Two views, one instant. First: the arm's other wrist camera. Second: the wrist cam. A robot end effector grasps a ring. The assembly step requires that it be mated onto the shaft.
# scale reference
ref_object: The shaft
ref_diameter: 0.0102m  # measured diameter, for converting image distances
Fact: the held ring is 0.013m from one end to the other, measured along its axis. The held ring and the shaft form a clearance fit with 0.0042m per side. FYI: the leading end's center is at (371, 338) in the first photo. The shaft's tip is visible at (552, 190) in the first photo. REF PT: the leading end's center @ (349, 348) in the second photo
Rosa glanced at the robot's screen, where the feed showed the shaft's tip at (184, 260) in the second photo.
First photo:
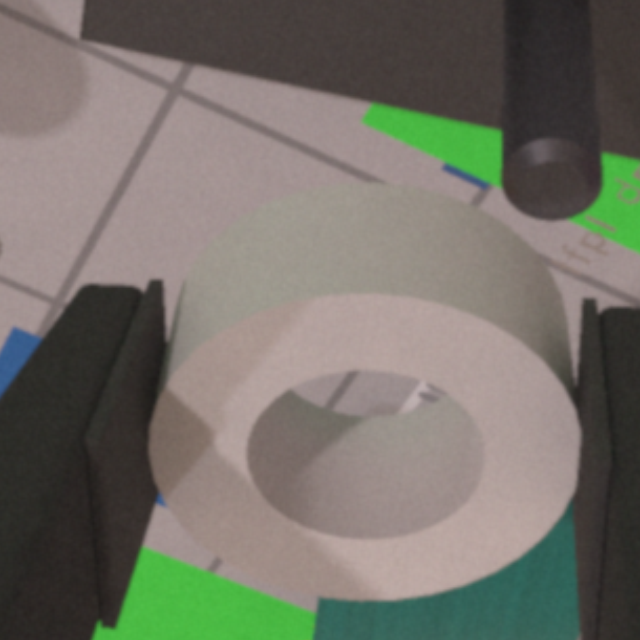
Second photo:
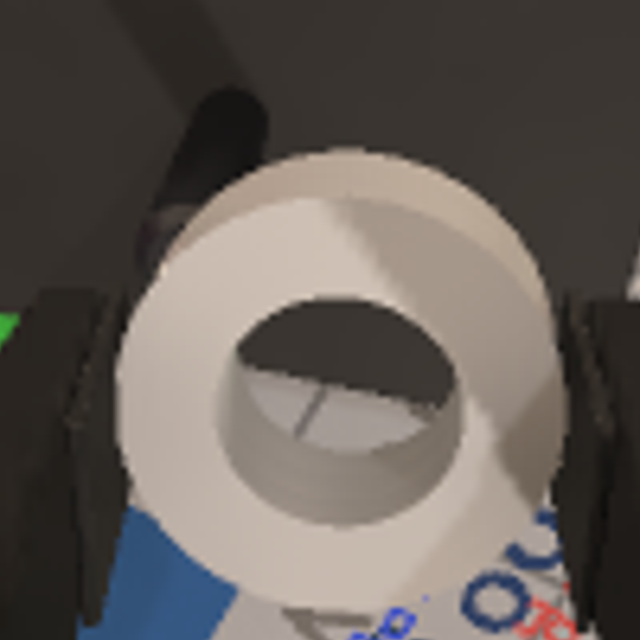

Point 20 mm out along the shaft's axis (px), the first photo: (557, 331)
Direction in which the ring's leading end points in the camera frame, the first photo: [-0.01, -0.52, 0.86]
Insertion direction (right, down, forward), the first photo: [0.05, -0.52, 0.85]
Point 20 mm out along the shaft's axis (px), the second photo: (159, 334)
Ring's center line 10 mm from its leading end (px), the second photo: (342, 396)
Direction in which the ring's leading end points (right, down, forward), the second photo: [0.04, -0.35, 0.94]
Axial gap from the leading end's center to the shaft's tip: 22.0 mm
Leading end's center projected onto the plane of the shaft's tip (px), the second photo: (350, 265)
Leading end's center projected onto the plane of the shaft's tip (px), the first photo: (390, 181)

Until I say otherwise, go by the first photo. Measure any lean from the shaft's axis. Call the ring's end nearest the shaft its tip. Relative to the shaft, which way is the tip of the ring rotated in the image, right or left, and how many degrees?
Left, 3 degrees

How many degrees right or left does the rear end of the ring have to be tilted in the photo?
3° left.

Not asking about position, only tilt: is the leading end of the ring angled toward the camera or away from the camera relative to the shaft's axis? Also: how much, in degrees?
0°

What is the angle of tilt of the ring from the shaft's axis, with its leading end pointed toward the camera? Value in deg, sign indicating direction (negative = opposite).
0
